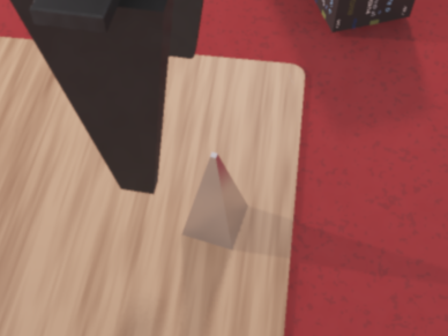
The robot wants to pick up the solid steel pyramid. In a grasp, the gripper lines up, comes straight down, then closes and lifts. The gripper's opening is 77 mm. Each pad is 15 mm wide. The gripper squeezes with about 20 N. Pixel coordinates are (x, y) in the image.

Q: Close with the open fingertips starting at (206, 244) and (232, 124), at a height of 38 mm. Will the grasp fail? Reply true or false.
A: false
